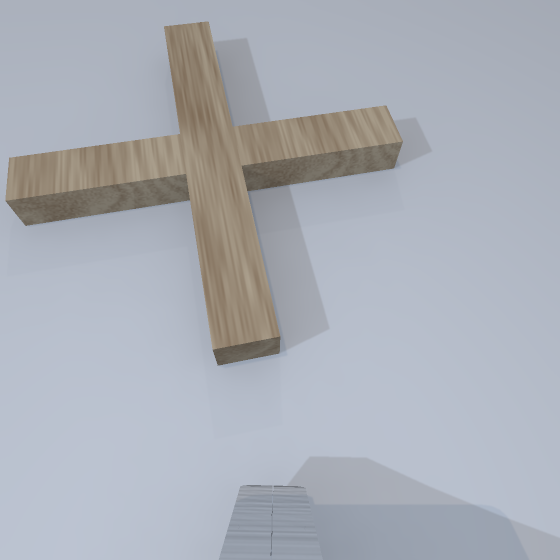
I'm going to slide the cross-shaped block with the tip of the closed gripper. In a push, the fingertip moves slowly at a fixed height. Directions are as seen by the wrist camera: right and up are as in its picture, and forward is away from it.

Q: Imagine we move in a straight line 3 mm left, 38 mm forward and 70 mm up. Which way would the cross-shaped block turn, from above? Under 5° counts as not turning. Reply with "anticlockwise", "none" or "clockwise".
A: anticlockwise
